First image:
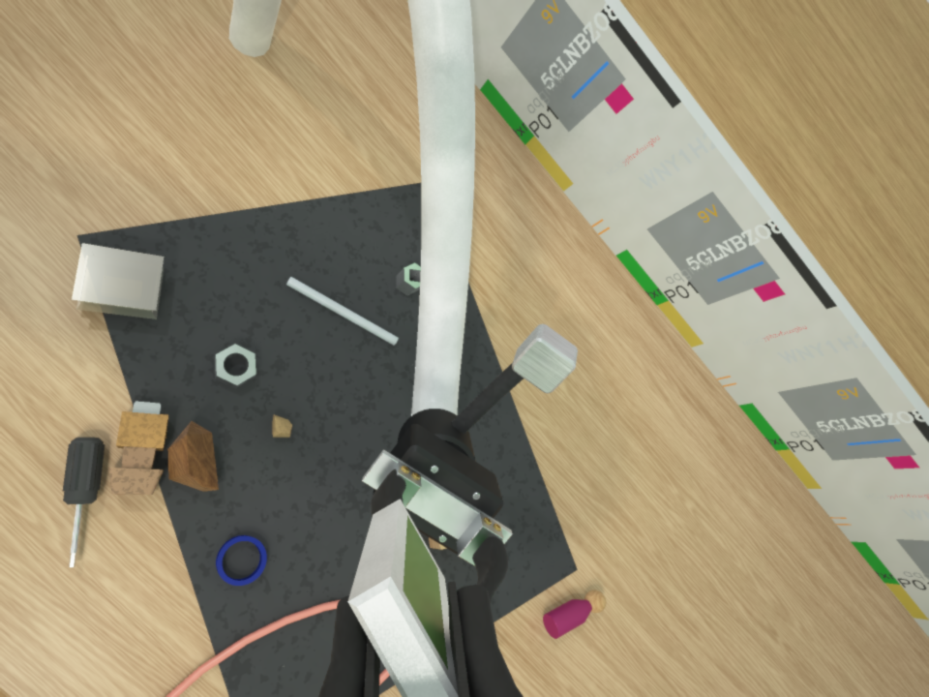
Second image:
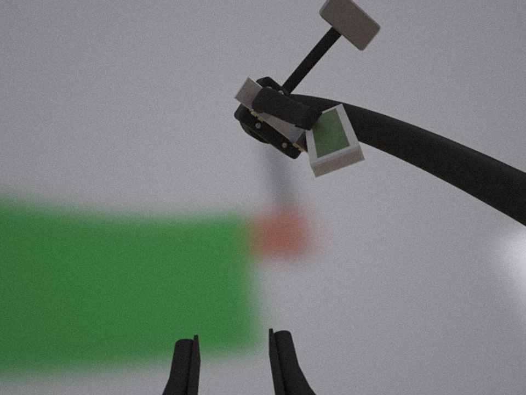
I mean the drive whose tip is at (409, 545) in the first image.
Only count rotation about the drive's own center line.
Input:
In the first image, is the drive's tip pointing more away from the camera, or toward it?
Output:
away
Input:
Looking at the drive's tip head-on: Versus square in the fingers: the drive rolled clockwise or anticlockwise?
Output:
clockwise
